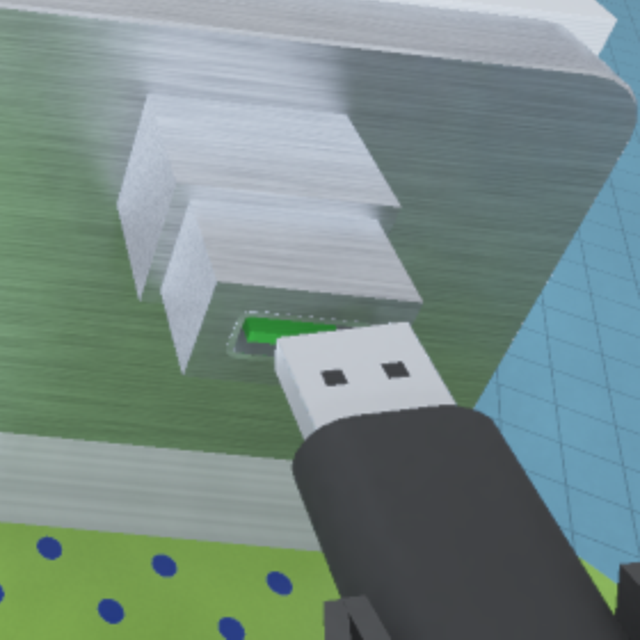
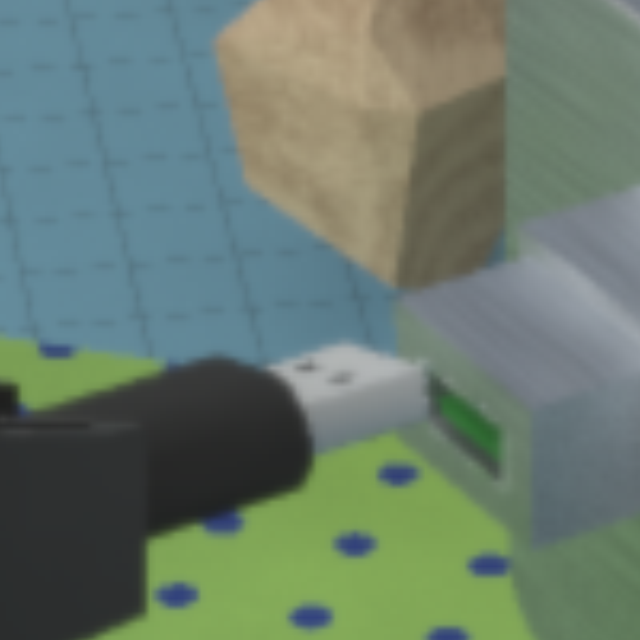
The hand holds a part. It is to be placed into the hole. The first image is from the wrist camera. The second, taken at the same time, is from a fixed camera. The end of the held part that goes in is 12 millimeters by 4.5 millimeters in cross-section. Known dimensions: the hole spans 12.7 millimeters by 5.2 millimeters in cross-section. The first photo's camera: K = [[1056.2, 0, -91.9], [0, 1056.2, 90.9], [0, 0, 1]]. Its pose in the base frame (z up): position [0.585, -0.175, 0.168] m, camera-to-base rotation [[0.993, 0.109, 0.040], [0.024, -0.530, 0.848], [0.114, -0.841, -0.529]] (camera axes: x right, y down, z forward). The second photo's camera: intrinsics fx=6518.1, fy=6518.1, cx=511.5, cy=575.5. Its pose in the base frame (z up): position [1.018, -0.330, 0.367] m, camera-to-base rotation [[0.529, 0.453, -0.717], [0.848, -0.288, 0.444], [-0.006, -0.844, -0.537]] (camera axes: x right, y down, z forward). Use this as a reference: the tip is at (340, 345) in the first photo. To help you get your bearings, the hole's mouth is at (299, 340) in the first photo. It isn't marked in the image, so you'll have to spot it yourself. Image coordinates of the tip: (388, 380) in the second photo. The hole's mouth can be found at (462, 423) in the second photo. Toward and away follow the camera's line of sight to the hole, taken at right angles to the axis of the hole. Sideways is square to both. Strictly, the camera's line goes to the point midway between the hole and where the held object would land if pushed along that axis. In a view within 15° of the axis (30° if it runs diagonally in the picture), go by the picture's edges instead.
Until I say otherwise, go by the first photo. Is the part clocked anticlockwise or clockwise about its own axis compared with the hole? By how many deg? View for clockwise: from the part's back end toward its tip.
Anticlockwise, 16 degrees
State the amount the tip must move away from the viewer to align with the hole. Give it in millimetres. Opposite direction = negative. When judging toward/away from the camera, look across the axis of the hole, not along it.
5.2
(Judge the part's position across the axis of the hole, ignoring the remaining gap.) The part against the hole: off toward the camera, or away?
toward the camera
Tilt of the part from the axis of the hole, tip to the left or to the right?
Left
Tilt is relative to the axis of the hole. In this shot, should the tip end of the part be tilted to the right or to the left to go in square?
It should be tilted to the right.
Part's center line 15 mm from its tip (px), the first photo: (406, 478)
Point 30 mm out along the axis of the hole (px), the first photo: (411, 621)
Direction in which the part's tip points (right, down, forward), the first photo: [-0.01, -0.51, 0.86]
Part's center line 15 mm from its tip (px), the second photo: (229, 431)
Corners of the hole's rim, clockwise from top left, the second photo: (421, 362), (503, 430), (504, 486), (422, 417)
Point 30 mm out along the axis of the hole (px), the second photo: (138, 529)
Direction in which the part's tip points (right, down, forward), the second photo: [0.83, -0.28, 0.48]
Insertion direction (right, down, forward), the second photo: [0.85, -0.29, 0.44]
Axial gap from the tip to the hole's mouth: 6.8 mm
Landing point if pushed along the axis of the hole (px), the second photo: (460, 357)
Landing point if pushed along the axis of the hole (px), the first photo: (317, 295)
